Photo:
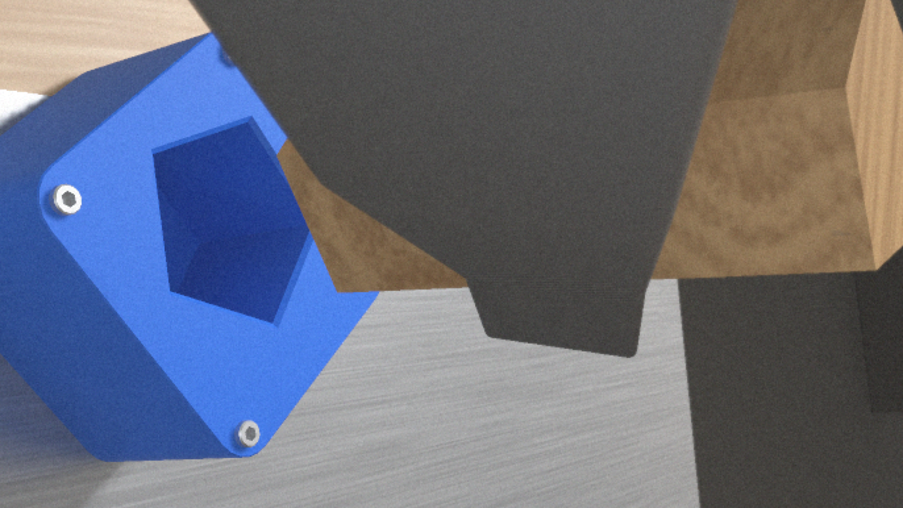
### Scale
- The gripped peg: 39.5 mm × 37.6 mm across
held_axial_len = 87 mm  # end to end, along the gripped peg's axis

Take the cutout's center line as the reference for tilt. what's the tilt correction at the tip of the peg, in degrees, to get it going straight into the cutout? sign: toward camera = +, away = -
-2°
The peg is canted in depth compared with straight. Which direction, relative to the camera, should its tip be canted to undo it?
Away from the camera
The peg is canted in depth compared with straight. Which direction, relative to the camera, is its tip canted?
Toward the camera
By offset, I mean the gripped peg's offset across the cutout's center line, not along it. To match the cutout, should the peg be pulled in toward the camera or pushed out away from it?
Pushed out
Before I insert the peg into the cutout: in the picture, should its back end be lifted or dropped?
Lifted
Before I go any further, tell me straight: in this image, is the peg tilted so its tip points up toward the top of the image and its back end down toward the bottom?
Yes
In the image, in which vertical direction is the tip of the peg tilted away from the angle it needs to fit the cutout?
Up
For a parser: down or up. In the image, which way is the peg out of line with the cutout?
up
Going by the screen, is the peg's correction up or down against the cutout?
The correction is down on the screen.
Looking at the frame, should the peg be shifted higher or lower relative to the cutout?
Lower
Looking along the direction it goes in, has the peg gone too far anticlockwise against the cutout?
Yes
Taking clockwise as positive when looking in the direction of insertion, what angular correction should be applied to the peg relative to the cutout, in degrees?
29°
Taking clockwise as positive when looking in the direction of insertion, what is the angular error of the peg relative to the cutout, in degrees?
-29°
